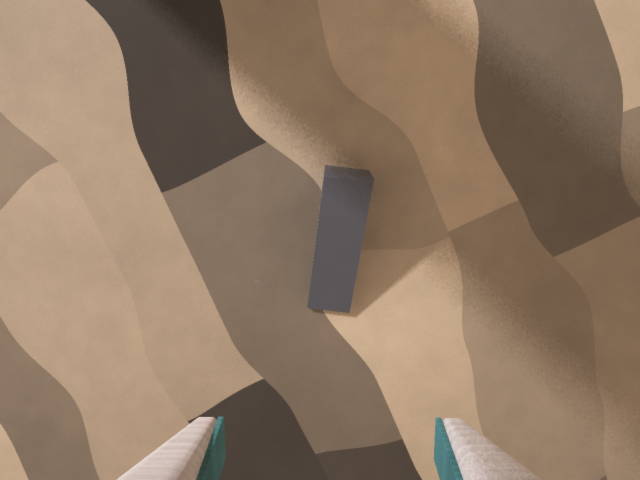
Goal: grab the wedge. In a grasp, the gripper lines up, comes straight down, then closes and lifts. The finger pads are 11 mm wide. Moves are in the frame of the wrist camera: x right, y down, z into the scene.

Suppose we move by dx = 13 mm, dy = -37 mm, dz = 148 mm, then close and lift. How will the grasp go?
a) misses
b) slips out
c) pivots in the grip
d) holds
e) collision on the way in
d

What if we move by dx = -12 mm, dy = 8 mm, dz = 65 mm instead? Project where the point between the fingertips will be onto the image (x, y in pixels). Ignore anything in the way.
[293, 396]

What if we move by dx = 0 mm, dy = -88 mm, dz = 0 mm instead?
[329, 67]

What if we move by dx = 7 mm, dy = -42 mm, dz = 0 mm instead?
[357, 259]
